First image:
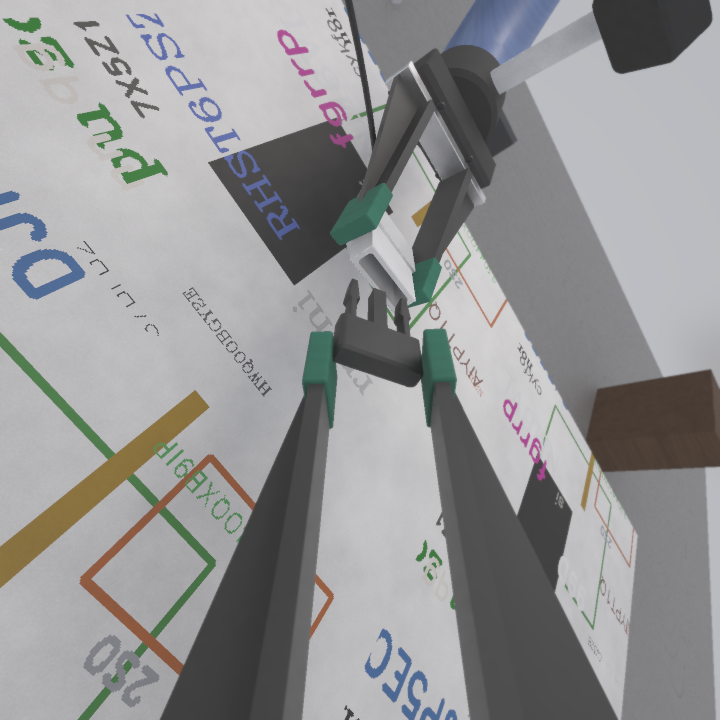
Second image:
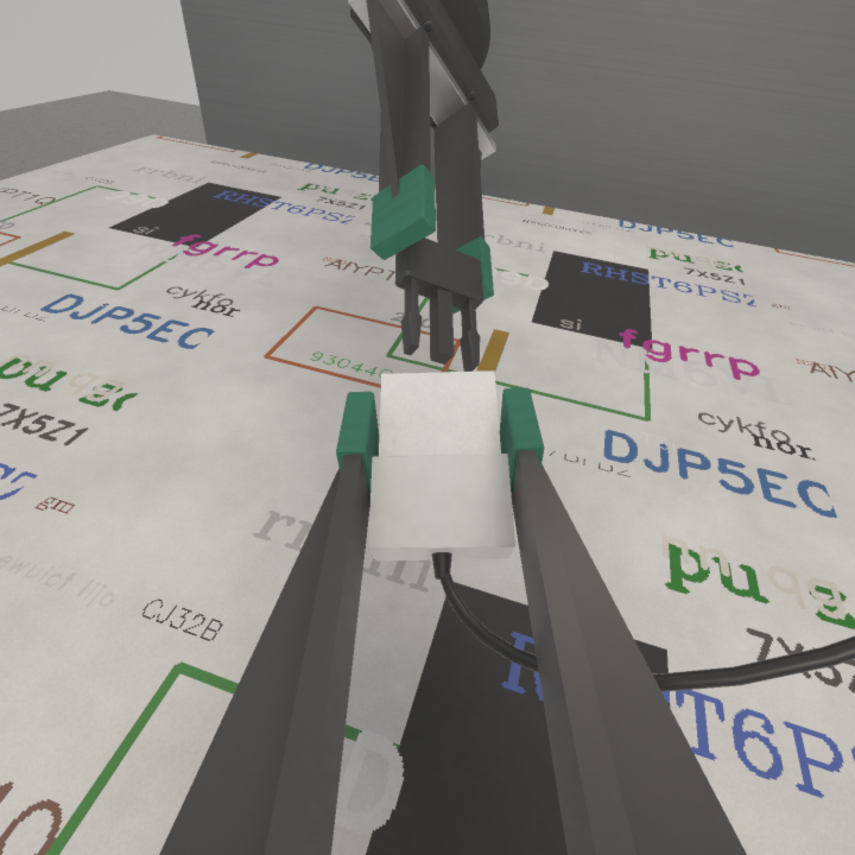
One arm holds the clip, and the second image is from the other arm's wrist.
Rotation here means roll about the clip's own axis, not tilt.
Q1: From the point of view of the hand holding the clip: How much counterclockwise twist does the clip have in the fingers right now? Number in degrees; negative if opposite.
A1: -26
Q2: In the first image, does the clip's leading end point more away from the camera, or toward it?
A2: away
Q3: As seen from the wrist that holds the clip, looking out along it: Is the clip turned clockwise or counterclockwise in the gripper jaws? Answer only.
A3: clockwise
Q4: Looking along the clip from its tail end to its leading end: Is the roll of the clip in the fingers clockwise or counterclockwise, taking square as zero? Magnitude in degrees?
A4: 26° clockwise
